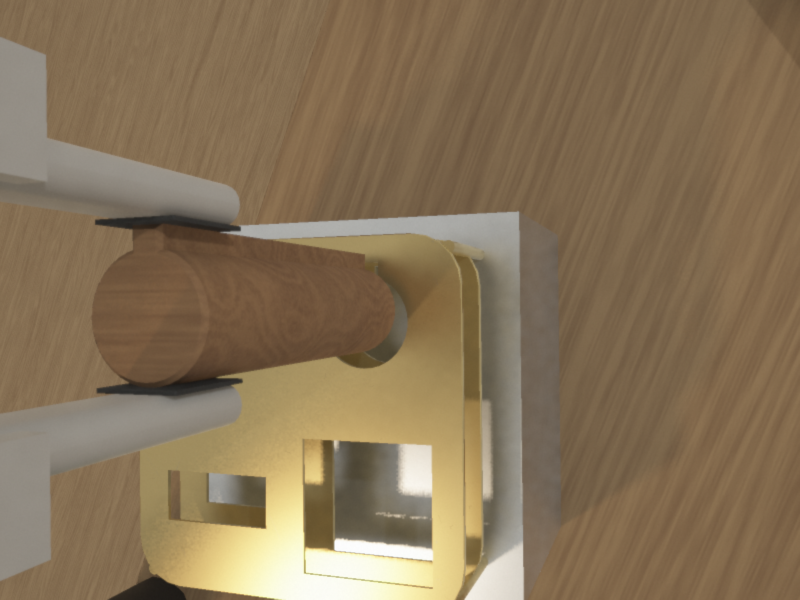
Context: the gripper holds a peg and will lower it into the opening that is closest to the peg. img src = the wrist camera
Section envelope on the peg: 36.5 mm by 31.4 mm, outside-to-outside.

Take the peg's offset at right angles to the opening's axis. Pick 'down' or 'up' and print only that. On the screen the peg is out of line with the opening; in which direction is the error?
up

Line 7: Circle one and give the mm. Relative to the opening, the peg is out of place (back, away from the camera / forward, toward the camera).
Forward, toward the camera, 0.6 mm

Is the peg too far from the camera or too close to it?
Too close to the camera, by 0.6 mm.

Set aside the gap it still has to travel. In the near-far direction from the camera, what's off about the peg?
It's too near the camera.
